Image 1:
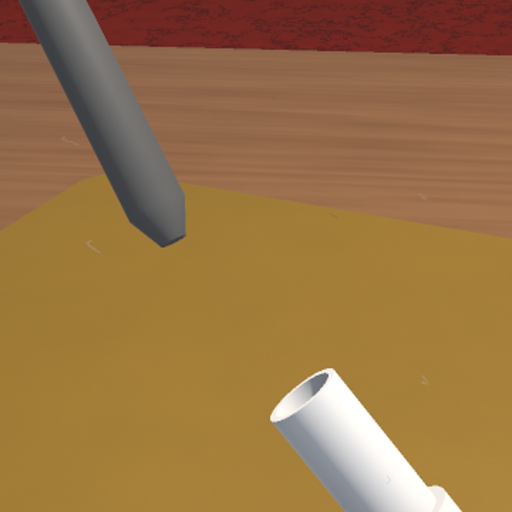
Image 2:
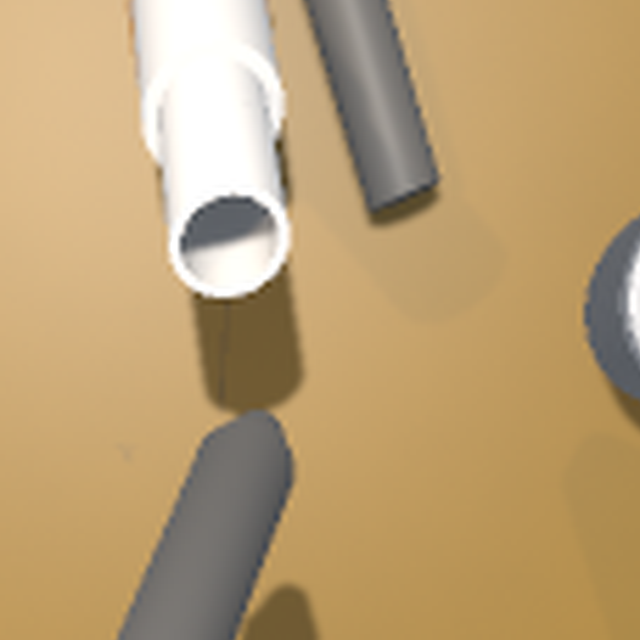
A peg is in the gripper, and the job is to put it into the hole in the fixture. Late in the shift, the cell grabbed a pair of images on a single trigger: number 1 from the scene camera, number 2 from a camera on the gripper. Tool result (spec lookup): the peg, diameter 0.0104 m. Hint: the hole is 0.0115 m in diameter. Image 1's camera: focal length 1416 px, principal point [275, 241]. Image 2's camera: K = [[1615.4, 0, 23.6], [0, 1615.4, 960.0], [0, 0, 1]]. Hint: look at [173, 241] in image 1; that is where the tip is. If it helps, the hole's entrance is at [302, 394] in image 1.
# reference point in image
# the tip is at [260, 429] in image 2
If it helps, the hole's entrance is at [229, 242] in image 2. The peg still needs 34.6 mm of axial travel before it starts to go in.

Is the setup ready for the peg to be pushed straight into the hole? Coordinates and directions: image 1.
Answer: Not yet. Tilt the peg's tail end 12.0° left and 14.6° to the near side, pivoting on its tip. Shift the peg 0.6 mm right. Then slide it straight in.
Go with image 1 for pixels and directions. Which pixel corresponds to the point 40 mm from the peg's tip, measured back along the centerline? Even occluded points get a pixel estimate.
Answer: [69, 34]
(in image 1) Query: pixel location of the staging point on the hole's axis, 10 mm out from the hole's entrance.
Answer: [266, 350]
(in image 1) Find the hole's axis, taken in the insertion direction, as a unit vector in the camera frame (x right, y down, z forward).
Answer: [0.61, 0.77, 0.16]
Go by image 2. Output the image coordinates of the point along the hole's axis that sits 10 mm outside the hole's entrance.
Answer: [235, 291]
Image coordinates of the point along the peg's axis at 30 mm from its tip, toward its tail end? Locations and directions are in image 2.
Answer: [182, 623]
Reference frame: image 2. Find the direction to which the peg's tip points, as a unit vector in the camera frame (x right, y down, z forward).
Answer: [0.32, -0.79, 0.53]
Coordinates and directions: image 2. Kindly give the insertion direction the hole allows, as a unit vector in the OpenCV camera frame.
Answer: [0.00, -0.82, 0.58]
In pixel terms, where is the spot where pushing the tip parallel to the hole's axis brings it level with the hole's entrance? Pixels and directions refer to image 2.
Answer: [235, 243]
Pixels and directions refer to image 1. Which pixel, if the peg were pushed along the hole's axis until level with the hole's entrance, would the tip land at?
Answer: [299, 397]
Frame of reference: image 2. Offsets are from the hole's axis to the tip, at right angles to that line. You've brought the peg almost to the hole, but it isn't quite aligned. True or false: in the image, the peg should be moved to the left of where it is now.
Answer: True
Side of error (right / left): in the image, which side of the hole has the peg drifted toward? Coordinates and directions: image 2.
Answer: Right
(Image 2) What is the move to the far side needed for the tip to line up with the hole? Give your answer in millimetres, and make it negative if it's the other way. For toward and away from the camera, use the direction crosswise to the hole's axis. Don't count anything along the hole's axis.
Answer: -0.3
